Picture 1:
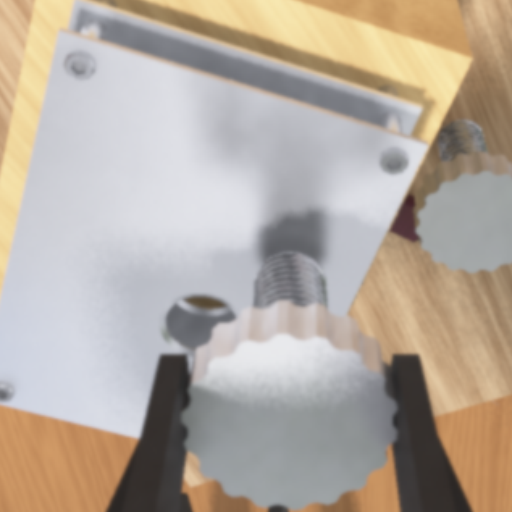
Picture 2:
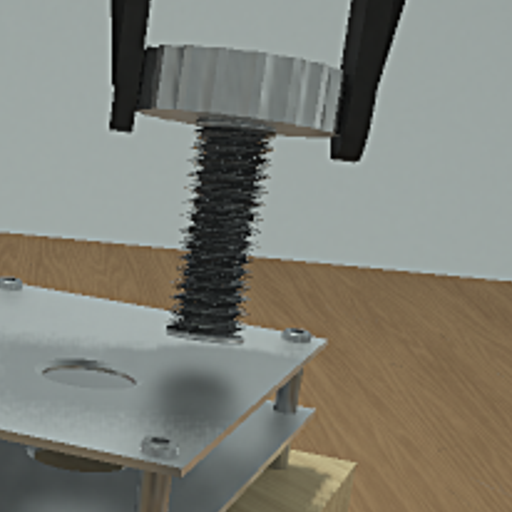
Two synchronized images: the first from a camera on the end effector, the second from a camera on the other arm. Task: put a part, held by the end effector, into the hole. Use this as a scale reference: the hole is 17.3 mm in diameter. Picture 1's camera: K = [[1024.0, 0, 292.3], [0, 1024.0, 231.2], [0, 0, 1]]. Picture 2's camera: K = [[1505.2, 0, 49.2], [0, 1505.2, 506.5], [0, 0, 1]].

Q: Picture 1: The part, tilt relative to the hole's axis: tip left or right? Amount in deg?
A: 0 degrees
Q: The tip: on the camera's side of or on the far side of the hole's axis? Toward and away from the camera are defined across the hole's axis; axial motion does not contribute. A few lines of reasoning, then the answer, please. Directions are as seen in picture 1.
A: Picture 1: tip at [290, 281], hole at [201, 326]
Picture 2: tip at [203, 339], hole at [89, 373]
Let g be the gap along the axis, d the offset away from picture 1's camera, and s the offset to the right in picture 1
s ≈ 19.2 mm
In picture 1 it looks -12.4 mm out along the axis: 0.66 g + 0.75 d - 0.04 s = -12.4
In picture 2 it looks 9.0 mm out along the axis: 0.97 g - 0.25 d - 0.03 s = 9.0
Solving: g = 4.8 mm, d = -19.7 mm
Final answer: Camera's side
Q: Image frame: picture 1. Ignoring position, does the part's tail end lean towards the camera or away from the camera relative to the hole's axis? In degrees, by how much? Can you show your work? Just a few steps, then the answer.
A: If it were straight, the part would be seen about 39° from end-on
It's seen about 30° from end-on
Its tail end leans 39 - 30 = 9° towards the camera, so its tip points away from the camera
Final answer: Towards, 9 degrees
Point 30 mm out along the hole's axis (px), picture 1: [187, 420]
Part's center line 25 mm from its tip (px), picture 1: [290, 343]
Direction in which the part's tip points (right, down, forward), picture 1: [0.00, -0.45, 0.89]
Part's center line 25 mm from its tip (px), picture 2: [223, 207]
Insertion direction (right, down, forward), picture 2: [-0.10, 0.94, 0.34]
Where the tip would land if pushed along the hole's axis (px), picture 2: [200, 362]
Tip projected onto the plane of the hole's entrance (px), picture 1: [290, 268]
